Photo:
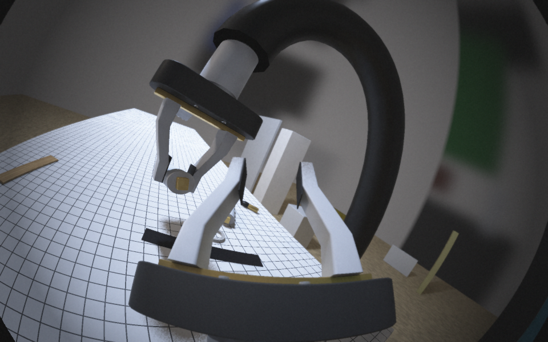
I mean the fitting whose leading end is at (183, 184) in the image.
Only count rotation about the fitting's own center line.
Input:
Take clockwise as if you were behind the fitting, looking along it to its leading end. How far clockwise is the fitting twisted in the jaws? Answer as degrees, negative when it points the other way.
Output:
14
